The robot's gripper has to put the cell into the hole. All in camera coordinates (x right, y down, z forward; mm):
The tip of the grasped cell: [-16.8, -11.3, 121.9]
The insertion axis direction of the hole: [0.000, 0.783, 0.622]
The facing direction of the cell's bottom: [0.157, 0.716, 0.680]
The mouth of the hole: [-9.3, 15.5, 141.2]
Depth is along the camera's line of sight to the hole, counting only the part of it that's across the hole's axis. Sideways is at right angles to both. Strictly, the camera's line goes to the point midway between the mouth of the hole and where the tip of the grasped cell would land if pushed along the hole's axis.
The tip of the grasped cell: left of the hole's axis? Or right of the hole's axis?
Left

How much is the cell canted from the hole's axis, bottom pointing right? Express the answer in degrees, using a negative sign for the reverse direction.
10

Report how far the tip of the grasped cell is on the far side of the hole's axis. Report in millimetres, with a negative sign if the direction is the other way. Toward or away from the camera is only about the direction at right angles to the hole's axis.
2

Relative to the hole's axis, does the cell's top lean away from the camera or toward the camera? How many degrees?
Toward, 4 degrees
